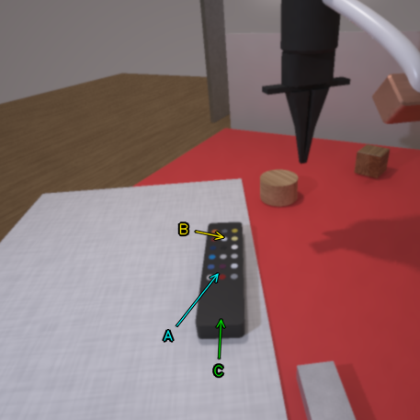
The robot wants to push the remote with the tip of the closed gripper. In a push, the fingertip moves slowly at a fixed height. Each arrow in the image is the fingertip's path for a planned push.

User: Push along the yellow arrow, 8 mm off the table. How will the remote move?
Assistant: It slides, and turns clockwise by about 15° (seen from above).
